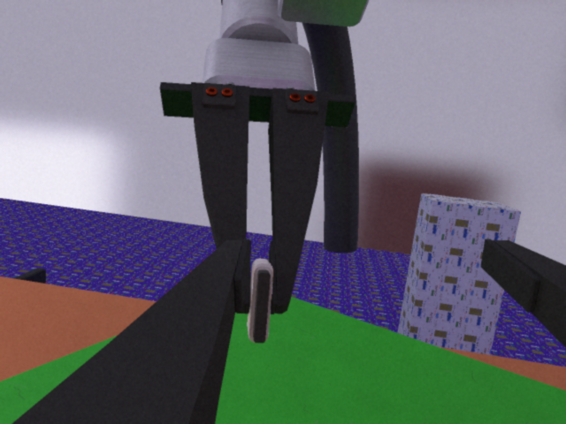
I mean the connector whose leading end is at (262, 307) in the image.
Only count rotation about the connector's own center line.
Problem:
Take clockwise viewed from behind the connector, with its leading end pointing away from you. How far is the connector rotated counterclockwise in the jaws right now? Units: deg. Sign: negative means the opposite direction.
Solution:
2.2

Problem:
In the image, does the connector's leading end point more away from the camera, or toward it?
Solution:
Toward

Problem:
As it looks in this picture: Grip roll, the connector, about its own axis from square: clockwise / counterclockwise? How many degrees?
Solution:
Clockwise, 2.2 deg

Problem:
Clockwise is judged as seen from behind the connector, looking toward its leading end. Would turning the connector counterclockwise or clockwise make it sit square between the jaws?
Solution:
Clockwise
